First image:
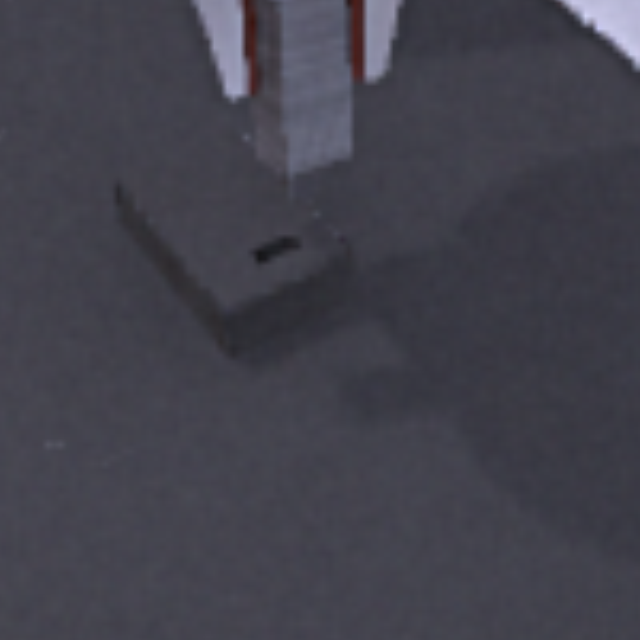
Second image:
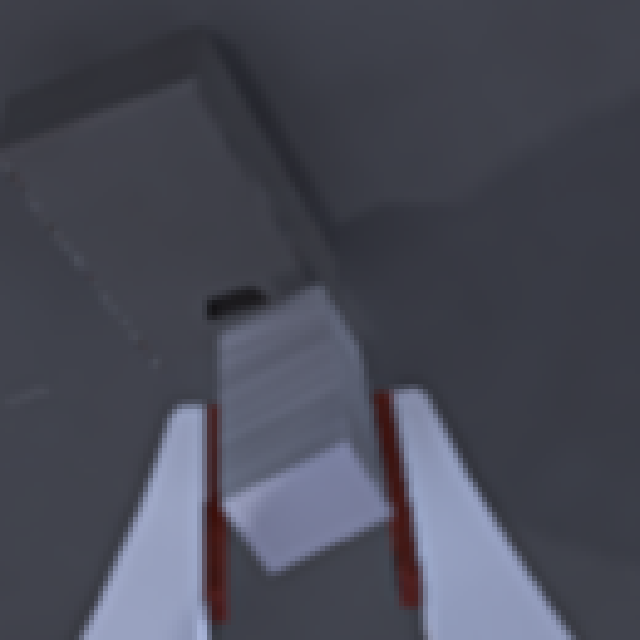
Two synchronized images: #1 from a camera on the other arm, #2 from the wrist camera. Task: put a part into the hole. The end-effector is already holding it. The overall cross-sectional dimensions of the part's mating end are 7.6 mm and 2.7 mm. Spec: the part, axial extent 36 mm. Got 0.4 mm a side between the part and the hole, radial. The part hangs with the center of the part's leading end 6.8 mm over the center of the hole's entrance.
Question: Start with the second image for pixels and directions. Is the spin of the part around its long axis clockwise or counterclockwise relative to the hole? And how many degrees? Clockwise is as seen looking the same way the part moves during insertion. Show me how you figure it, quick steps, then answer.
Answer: Across its tip, its midline runs from [258, 326] to [314, 298]
Matched to the hole, that would run from [256, 325] to [315, 300]
So it's rolled about 4° counterclockwise
Answer: 4° counterclockwise
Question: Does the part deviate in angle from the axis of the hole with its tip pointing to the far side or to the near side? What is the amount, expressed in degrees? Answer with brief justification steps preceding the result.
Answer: If it were straight, the part would be seen about 46° from end-on
It's seen about 29° from end-on
Its back end leans 46 - 29 = 17° to the near side, so its tip points to the far side
Answer: 17° to the far side
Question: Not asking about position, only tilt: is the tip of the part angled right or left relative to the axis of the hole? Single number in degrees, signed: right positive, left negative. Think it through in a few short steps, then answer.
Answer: Tip at [286, 312]
30 mm back along its center line: [303, 467]
If it were straight, that would be at [291, 537]
The difference has a component of 10.6 px right
At about 10.51 px/mm, that's 10.6 / 10.51 = 1.0 mm
Its back end leans asin(1.0 / 30) = 2° that way, so its tip points left
Answer: -2
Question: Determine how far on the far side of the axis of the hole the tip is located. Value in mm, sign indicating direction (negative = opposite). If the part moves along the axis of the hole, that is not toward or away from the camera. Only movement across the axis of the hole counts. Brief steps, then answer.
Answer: The second image: tip at [286, 312], hole at [233, 302]
The first image: tip at [306, 192], hole at [275, 248]
Let g be the gap along the axis, d the offset away from the second image's camera, and s the offset to the right in the second image
s ≈ 6.2 mm
In the second image it looks 1.0 mm out along the axis: 0.72 g + 0.7 d - 0.02 s = 1.0
In the first image it looks 8.7 mm out along the axis: 0.71 g - 0.7 d + 0.03 s = 8.7
Solving: g = 6.7 mm, d = -5.3 mm
Answer: -5.3
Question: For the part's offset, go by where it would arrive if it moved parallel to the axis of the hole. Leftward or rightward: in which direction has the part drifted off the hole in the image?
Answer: Rightward
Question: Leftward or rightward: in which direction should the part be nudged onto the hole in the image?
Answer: Leftward
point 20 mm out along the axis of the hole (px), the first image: [267, 158]
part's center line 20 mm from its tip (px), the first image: [301, 79]
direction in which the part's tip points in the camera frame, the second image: [-0.07, -0.38, 0.92]
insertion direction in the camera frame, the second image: [-0.03, -0.64, 0.76]
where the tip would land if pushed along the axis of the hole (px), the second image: [285, 271]
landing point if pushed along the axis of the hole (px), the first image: [308, 221]
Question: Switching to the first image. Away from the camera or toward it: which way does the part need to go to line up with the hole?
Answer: toward
